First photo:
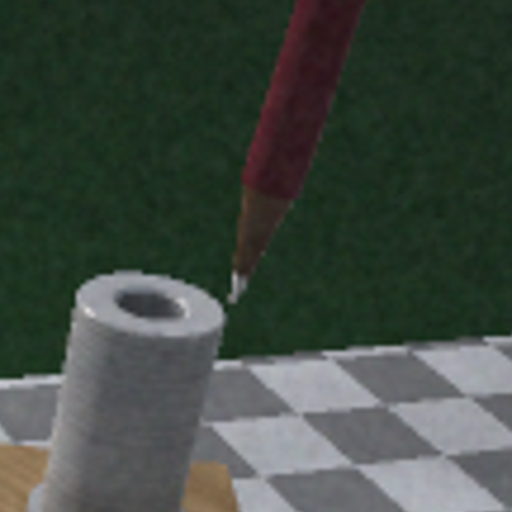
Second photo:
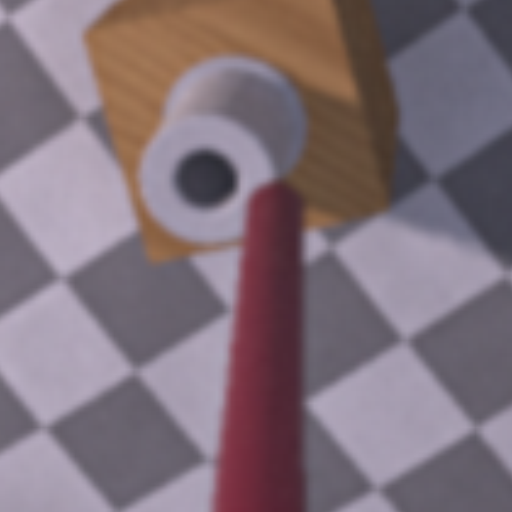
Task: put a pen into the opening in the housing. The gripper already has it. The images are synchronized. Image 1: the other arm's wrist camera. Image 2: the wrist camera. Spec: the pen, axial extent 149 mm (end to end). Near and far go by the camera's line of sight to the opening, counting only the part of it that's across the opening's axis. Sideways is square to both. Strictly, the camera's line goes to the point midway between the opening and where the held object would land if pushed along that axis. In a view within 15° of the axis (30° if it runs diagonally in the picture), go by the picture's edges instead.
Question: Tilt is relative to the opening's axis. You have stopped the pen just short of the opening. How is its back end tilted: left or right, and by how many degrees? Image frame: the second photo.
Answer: Right, 4°
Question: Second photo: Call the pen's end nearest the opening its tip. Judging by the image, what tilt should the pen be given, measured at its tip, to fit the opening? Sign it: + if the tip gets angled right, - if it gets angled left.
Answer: 4°
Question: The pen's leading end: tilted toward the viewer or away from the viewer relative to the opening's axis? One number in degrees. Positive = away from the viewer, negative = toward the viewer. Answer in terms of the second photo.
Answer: 3
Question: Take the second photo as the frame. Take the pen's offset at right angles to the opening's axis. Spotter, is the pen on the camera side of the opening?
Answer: Yes
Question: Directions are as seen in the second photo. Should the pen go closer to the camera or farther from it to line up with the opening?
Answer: Farther
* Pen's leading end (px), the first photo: (233, 302)
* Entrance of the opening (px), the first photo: (151, 303)
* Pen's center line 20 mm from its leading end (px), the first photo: (277, 165)
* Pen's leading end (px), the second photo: (277, 177)
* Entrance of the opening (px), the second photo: (207, 181)
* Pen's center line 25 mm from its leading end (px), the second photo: (274, 224)
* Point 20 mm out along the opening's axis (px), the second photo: (188, 220)
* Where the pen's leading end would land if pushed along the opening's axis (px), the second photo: (278, 174)
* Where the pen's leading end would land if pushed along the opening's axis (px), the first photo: (230, 315)
